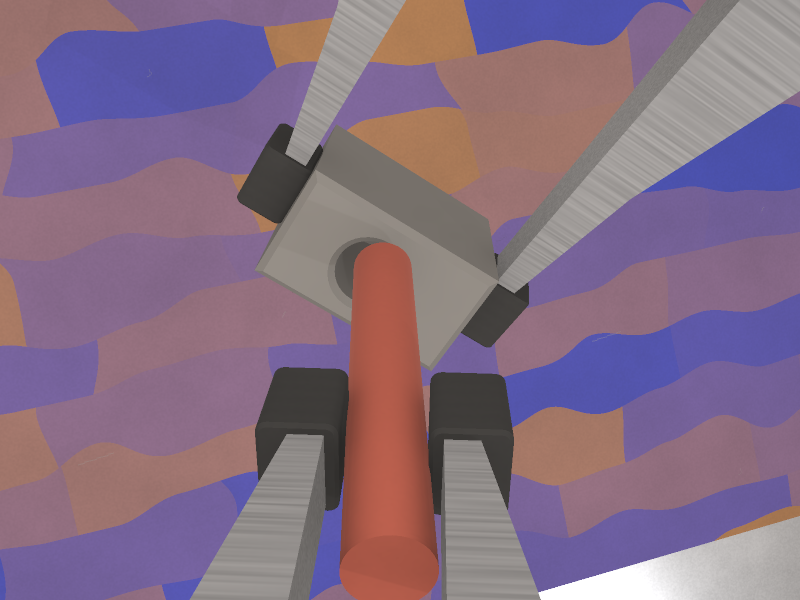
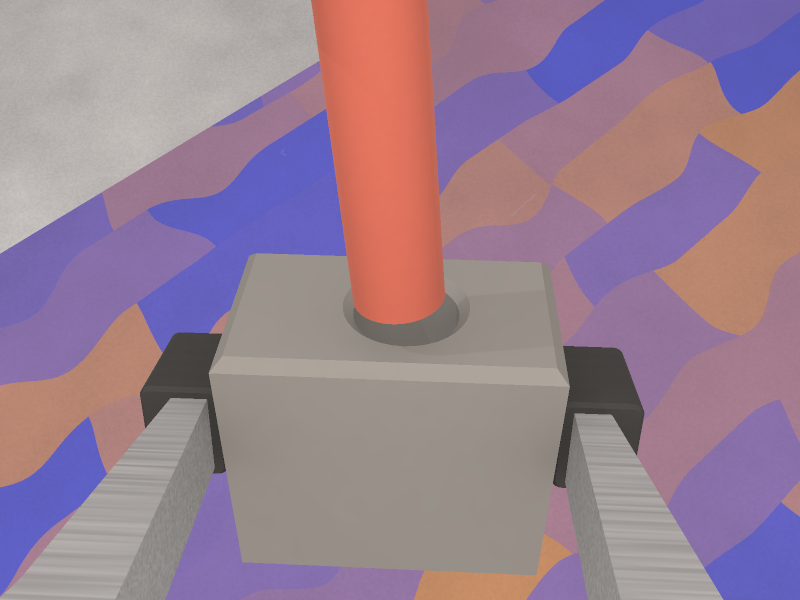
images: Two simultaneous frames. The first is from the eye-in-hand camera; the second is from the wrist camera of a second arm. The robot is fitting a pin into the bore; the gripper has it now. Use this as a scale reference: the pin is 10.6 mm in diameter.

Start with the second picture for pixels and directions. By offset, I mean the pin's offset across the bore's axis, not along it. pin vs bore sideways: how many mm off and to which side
1 mm, left

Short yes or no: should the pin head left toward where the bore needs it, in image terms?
No

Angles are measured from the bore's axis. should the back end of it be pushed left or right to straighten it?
right

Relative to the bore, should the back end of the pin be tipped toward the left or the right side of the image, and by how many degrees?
Toward the right side, 5 degrees

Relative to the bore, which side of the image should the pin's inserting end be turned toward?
Left

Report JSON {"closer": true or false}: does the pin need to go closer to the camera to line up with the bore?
{"closer": false}

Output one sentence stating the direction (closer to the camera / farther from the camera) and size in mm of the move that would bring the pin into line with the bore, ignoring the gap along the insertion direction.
Move it 5 mm farther from the camera.
